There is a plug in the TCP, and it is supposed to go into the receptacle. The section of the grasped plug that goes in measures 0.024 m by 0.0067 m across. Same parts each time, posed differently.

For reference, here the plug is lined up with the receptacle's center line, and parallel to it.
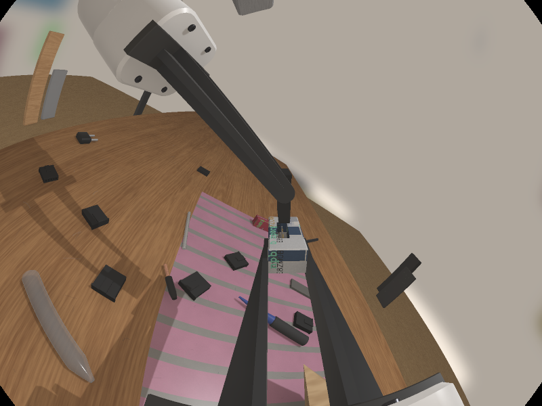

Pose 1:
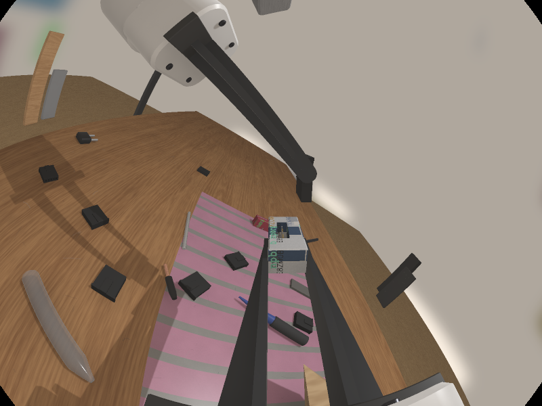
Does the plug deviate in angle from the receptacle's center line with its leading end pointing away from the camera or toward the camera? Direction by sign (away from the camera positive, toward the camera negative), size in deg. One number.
1

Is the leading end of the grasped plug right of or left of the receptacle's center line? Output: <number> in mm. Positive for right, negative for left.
13

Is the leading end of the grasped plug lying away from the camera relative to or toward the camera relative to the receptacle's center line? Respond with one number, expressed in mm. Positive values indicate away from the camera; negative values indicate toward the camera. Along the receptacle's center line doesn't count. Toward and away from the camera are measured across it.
15

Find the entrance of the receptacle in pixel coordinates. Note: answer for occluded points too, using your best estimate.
[282, 229]

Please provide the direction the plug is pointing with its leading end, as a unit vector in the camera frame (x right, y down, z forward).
[0.00, 0.95, 0.31]

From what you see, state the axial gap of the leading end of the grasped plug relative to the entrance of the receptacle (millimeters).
18 mm
